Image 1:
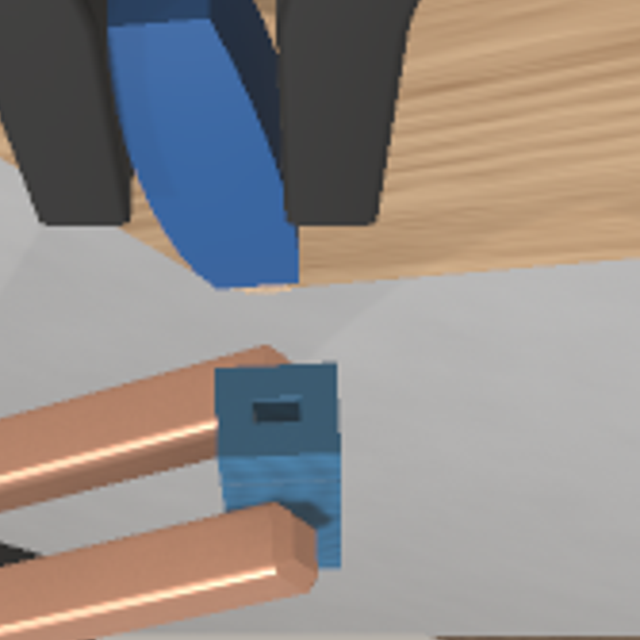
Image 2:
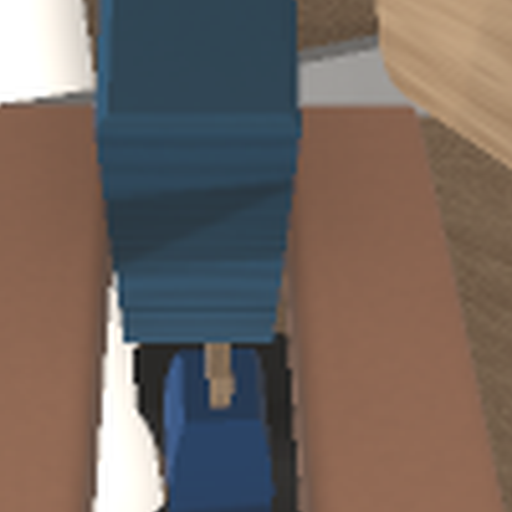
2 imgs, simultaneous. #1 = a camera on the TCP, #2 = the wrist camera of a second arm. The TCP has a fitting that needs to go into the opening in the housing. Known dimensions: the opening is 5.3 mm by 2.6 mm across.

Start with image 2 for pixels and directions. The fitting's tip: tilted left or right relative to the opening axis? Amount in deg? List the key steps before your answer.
Tip at x=220, y=357
30 mm back along its center line: x=216, y=472
If it were straight, that would be at x=216, y=436
The difference has a component of 1.1 px right
At about 9.26 px/mm, that's 1.1 / 9.26 = 0.1 mm
Its rear end leans asin(0.1 / 30) = 0° that way
So: 0°
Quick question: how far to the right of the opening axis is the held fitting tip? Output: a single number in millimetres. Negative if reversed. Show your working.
Tip at x=220, y=357, opening at x=197, y=261
Gap along the axis ≈ 24.9 mm
Pushed straight in, it lands at x=224, y=261
Its miss has a component of 26.3 px right
Scale that way ≈ 13.09 px/mm
Offset = 26.3 / 13.09 = 2.0 mm
So: 2.0
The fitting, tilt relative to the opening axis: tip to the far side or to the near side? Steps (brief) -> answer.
Tip at x=220, y=357
30 mm back along its center line: x=216, y=472
If it were straight, that would be at x=216, y=436
The difference has a component of 36.1 px to the near side
At about 8.47 px/mm, that's 36.1 / 8.47 = 4.3 mm
Its rear end leans asin(4.3 / 30) = 8° that way, so its tip points to the far side
So: Far side
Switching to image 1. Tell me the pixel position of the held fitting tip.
x=268, y=284
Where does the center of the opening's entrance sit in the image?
x=277, y=410
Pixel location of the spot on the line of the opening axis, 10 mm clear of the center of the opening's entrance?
x=274, y=370
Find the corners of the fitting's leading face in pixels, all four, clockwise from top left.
x=245, y=277, x=292, y=273, x=292, y=291, x=245, y=294
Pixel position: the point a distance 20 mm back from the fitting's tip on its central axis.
x=229, y=176
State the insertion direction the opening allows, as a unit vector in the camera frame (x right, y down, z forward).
[-0.01, 0.27, 0.96]
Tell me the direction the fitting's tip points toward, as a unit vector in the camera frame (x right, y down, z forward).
[0.14, 0.26, 0.96]
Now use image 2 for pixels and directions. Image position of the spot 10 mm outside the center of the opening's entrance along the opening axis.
x=197, y=304
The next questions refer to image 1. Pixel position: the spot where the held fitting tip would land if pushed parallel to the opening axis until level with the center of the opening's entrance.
x=276, y=393
